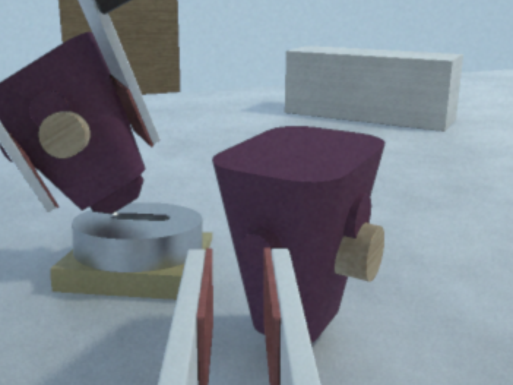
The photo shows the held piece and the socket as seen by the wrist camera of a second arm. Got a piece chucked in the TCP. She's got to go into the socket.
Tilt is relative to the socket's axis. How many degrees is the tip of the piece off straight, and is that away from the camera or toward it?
7°, toward the camera

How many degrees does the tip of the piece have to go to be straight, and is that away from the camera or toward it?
7°, away from the camera

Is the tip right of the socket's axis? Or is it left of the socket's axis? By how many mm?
6.0 mm left

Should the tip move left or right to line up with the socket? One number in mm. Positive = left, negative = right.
-6.0

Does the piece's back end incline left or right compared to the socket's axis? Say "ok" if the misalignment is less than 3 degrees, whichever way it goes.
left

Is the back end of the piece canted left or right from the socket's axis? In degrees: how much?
31 degrees left

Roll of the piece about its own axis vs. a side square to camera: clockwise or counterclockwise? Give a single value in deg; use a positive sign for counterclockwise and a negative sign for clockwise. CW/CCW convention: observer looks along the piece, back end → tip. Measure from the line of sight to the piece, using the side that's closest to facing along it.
-12

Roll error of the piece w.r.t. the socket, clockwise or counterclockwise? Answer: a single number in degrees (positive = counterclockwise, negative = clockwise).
11

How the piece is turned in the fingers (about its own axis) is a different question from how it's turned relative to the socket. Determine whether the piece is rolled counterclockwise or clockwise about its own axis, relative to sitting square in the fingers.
clockwise
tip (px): (125, 205)
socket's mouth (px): (140, 216)
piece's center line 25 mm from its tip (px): (91, 154)
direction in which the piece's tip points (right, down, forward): [0.52, 0.84, 0.14]
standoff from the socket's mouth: 5.2 mm
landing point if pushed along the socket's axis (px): (125, 217)
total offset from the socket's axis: 6.1 mm
